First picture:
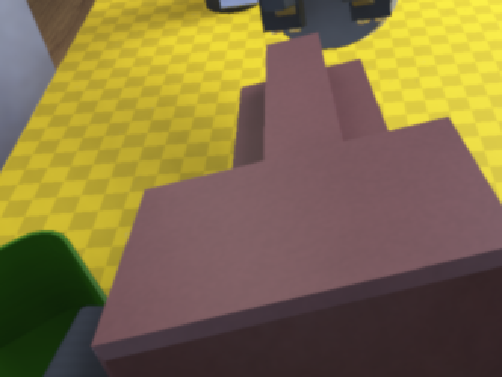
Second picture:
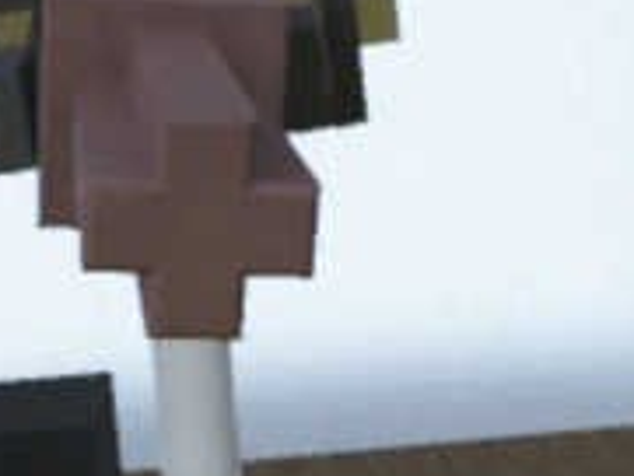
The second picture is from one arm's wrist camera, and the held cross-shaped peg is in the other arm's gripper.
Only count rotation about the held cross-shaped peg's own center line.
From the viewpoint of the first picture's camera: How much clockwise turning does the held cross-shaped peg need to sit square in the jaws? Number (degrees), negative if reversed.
12.1
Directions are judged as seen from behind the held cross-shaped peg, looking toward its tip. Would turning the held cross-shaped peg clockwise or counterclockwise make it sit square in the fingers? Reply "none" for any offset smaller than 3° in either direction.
Clockwise
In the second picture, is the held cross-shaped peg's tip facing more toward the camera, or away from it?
Toward
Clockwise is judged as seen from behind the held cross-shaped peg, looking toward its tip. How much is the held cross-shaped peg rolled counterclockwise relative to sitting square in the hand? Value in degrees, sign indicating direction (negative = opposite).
12.1
